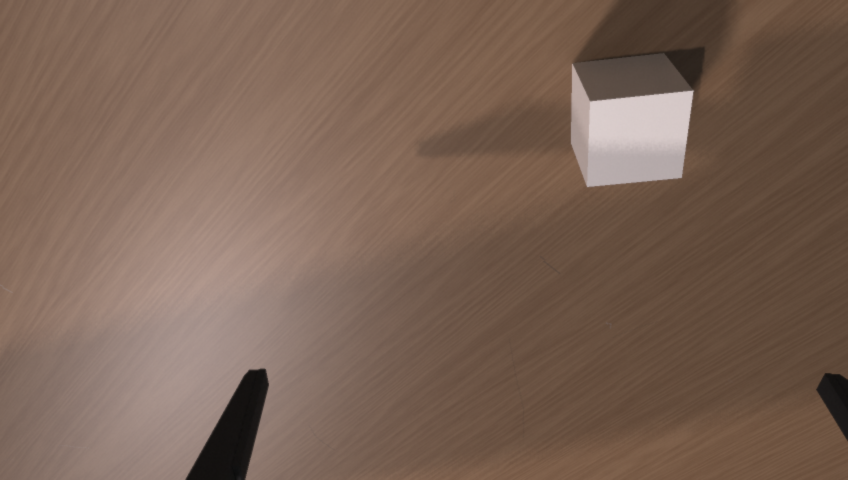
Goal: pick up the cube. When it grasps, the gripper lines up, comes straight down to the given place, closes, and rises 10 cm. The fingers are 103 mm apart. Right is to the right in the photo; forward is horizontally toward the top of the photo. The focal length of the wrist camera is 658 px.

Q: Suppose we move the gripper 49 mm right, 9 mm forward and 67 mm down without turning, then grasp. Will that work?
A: No

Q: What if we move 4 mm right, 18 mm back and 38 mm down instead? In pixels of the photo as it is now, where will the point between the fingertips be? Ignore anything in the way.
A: (528, 311)

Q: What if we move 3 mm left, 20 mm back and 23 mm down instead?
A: (506, 360)

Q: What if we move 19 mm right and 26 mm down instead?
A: (615, 286)
